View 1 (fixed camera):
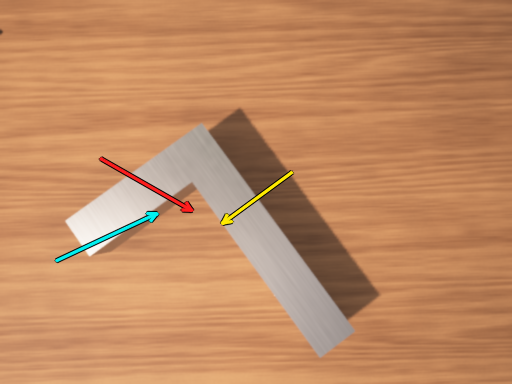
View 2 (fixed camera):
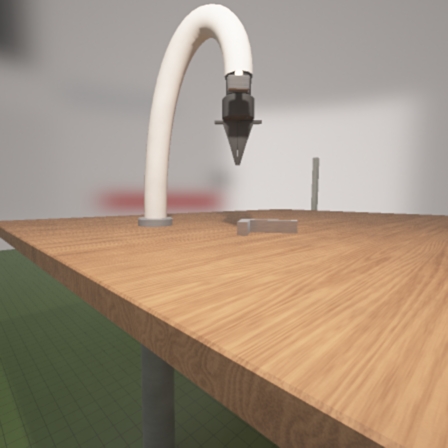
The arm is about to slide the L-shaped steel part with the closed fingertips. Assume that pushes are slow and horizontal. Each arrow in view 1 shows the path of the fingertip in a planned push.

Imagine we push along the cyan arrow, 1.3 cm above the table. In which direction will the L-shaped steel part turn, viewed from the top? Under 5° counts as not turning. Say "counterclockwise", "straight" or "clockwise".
clockwise
